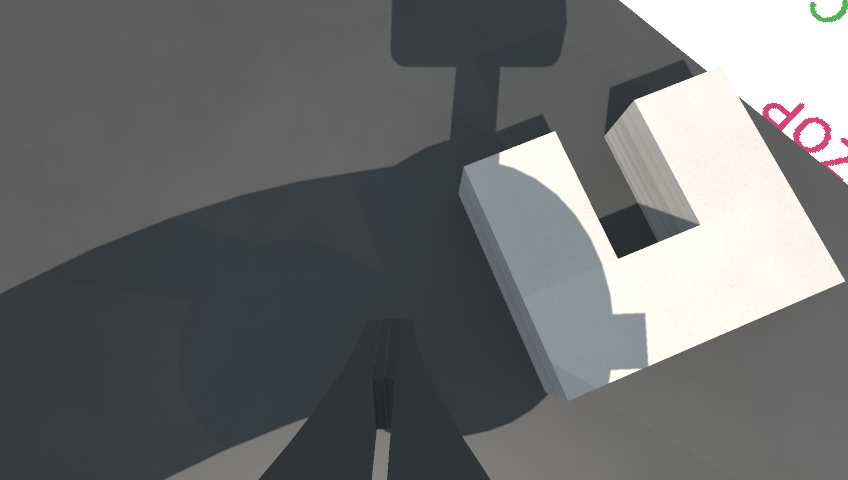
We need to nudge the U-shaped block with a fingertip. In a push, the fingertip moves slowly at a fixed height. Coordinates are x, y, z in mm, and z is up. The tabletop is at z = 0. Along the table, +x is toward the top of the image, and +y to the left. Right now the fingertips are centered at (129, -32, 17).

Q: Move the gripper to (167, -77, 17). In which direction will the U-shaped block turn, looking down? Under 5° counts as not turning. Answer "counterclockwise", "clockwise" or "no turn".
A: clockwise

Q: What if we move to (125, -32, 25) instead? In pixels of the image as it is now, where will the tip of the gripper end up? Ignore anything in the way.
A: (388, 354)

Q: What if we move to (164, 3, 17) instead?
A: (273, 219)
